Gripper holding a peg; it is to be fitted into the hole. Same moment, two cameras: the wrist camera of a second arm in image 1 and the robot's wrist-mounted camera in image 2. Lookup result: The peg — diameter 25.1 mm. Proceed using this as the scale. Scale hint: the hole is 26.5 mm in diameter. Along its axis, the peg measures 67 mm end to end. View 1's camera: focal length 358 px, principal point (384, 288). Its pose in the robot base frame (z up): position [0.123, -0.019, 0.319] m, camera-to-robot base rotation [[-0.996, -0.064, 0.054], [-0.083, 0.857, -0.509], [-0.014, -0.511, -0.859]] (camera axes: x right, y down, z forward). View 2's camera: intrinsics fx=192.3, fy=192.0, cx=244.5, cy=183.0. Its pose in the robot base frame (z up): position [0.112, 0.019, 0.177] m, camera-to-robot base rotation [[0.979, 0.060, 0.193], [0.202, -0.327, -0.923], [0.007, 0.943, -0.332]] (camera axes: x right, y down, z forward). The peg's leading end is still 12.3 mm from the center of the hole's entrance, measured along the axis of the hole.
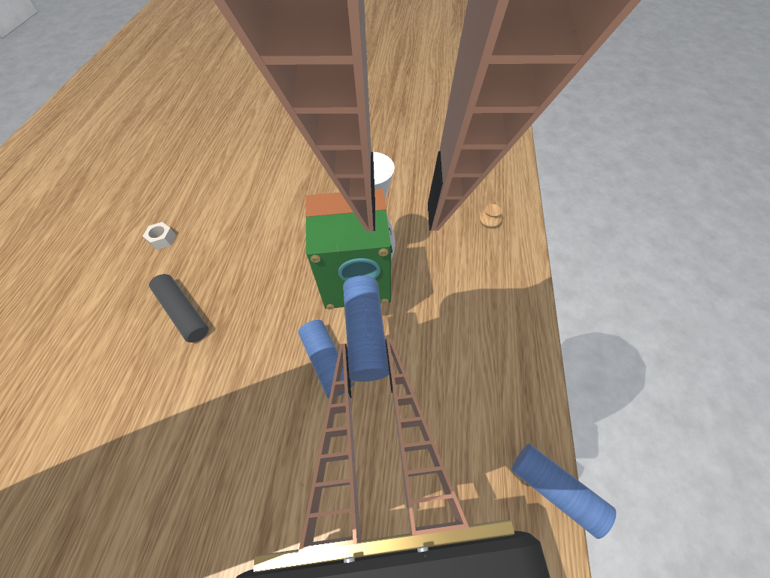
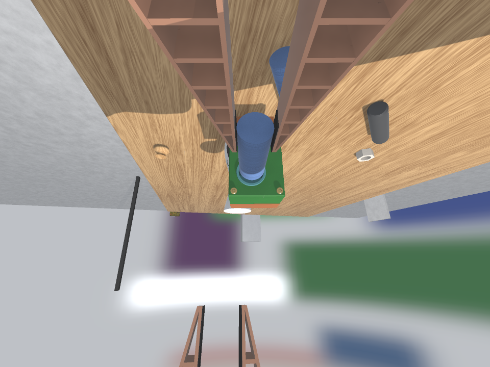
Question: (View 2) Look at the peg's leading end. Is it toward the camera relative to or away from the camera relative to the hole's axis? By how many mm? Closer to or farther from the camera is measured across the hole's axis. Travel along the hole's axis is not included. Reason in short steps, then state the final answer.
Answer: View 2: tip at (251, 168), hole at (251, 171)
View 1: tip at (360, 285), hole at (359, 272)
Let g be the gap along the axis, d the offset away from view 2's camera, and s the offset to the right in view 2
s ≈ 0.2 mm
In view 2 it looks 3.2 mm out along the axis: 0.39 g + 0.92 d = 3.2
In view 1 it looks 9.2 mm out along the axis: 0.83 g + 0.55 d - 0.05 s = 9.2
Solving: g = 12.2 mm, d = -1.7 mm
So: toward, 1.7 mm

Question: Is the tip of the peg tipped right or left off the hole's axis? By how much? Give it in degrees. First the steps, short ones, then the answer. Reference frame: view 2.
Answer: Tip at (251, 168)
50 mm back along its center line: (254, 141)
If it were straight, that would be at (254, 141)
The difference has a component of 0.7 px left
At about 1.34 px/mm, that's 0.7 / 1.34 = 0.5 mm
Its back end leans asin(0.5 / 50) = 1° that way, so its tip points right
So: right, 1°
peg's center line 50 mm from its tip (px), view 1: (366, 350)
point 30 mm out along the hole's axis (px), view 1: (362, 308)
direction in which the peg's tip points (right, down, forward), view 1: [-0.12, -0.85, 0.51]
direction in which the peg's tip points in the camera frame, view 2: [0.00, 0.33, 0.94]
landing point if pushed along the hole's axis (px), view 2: (251, 173)
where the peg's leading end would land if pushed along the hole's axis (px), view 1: (359, 271)
